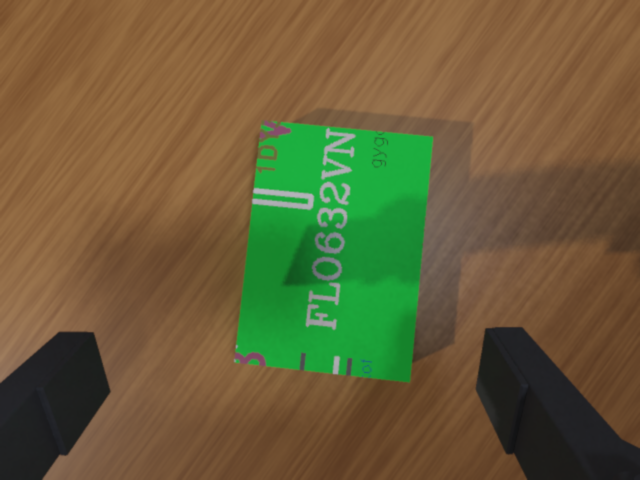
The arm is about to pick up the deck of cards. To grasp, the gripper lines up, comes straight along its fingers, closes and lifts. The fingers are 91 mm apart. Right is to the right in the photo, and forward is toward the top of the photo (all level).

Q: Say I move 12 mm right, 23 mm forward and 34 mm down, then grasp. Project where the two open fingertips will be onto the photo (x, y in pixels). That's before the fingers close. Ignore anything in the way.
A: [199, 265] and [476, 261]

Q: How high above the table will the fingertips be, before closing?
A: 28 mm

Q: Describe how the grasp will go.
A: The fingers miss it, and close on air.

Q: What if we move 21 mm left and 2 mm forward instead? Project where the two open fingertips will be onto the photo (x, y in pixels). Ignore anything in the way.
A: [17, 351] and [389, 348]

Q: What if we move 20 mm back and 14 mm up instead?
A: [61, 477] and [508, 477]

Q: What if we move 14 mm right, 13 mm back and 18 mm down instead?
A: [185, 393] and [506, 391]

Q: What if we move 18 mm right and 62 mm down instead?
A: [236, 322] and [467, 319]

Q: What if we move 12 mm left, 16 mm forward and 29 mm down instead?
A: [117, 286] and [404, 282]

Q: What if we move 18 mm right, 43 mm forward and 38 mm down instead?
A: [220, 206] and [487, 201]
